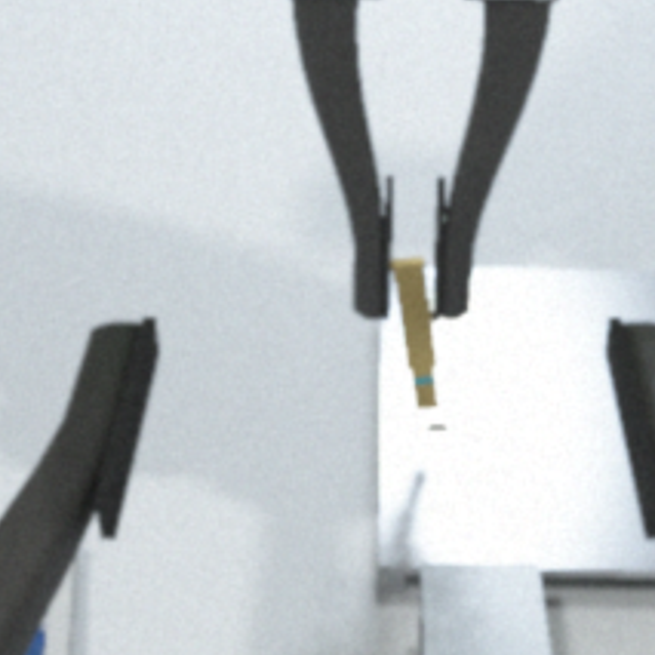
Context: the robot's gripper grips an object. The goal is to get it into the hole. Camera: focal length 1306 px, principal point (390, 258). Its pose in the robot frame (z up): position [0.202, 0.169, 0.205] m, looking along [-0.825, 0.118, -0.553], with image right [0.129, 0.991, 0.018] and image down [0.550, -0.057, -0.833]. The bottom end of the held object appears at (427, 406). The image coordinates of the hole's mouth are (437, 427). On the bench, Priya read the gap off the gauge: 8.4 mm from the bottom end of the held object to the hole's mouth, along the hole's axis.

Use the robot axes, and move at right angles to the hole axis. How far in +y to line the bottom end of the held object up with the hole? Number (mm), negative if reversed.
2.9

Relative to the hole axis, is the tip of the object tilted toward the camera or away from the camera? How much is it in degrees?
1.2° away

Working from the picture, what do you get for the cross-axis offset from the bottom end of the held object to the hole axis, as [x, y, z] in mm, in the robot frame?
[-2.3, 2.9, 0.0]

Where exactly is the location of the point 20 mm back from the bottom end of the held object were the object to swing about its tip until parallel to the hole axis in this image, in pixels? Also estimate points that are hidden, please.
(430, 333)

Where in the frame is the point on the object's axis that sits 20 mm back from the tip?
(418, 334)

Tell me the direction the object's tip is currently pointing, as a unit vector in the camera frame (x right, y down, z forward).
[0.12, 0.82, 0.56]

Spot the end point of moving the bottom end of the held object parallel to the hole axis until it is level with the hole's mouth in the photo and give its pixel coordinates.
(426, 435)

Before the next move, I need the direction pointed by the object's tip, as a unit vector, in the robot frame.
[0.00, 0.14, -0.99]

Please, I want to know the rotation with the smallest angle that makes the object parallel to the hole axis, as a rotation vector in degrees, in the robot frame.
[-8, 0, 0]

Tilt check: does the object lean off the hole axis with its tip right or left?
right

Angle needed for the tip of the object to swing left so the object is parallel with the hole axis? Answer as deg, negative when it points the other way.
7.7

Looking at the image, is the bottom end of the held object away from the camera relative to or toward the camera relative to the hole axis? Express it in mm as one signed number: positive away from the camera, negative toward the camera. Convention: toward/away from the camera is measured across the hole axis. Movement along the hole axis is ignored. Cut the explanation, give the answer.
-2.8

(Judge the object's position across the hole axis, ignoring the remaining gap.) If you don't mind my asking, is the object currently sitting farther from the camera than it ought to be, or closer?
closer

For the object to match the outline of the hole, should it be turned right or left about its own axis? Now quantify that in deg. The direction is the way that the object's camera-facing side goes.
Hard to tell from this view: somewhere between 8.0° left and 38.0° right. I'd look again from closer, or from another side.

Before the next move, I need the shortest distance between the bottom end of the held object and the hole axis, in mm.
3.7
